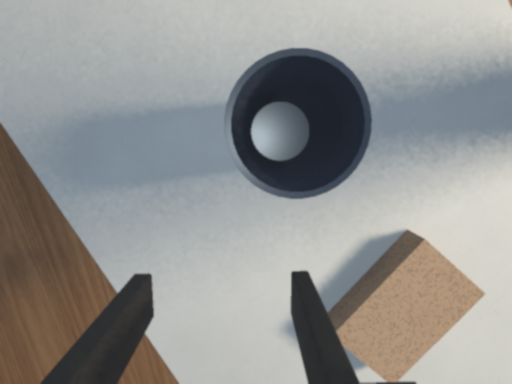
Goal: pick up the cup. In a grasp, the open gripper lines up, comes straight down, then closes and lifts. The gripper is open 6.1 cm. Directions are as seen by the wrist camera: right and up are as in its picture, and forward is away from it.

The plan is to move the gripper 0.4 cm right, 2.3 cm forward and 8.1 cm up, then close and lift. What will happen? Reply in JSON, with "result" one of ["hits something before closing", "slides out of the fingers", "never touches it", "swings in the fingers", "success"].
{"result": "success"}

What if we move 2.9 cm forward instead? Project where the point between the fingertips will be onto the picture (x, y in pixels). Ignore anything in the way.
[227, 276]

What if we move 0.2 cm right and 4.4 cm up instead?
[227, 194]

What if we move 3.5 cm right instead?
[299, 293]

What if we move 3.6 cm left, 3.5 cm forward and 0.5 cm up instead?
[163, 264]
